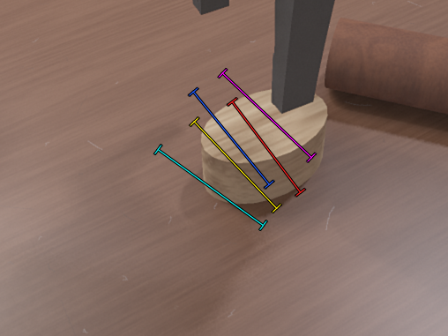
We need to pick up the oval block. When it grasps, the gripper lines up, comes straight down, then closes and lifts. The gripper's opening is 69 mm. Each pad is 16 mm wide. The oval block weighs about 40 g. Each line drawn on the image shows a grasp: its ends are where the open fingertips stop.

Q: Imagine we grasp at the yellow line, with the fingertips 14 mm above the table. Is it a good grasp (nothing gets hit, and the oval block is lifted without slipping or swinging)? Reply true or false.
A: true
